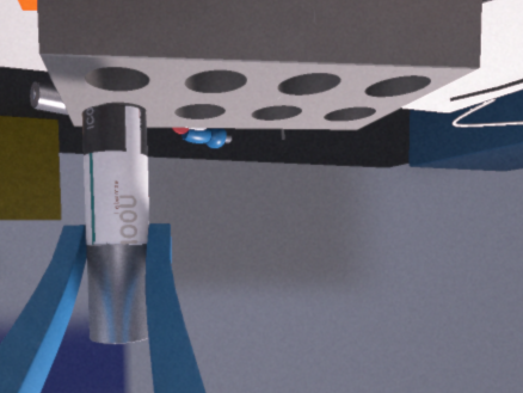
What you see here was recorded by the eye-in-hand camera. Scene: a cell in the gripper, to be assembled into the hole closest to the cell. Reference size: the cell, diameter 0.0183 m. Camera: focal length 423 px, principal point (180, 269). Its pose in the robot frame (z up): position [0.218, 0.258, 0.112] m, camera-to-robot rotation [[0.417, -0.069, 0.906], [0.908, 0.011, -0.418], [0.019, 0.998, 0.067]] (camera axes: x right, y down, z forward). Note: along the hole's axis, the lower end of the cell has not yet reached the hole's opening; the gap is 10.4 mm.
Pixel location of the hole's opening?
(117, 80)

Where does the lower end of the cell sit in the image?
(114, 113)

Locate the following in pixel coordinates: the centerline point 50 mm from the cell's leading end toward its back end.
(119, 286)

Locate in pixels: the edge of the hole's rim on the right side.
(149, 81)

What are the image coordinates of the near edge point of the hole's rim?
(117, 66)

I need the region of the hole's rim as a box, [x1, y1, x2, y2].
[84, 66, 149, 91]

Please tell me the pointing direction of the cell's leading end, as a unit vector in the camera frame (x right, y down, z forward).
[-0.02, -1.00, -0.07]

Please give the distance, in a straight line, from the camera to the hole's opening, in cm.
13.7 cm

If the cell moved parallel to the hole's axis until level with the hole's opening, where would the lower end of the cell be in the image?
(113, 76)

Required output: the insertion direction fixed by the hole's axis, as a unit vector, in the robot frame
[0.00, 0.00, -1.00]

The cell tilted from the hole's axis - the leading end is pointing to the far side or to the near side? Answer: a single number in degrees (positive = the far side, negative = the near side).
0

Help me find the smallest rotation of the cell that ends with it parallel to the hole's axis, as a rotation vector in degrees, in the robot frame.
[0, 0, 0]

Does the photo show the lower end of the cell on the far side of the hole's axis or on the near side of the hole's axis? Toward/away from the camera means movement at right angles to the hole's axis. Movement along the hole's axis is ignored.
near side

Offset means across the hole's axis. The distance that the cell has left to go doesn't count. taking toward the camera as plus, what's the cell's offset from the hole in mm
+2.5 mm

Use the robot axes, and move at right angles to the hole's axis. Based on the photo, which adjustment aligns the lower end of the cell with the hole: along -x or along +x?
+x

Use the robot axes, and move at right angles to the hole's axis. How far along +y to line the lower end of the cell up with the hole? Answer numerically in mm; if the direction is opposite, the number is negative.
-0.4

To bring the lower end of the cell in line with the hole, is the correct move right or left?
right

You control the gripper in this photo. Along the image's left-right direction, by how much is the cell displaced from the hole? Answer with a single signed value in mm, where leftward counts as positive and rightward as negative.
+1.2 mm

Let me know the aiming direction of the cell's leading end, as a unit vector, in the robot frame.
[0.00, 0.00, -1.00]
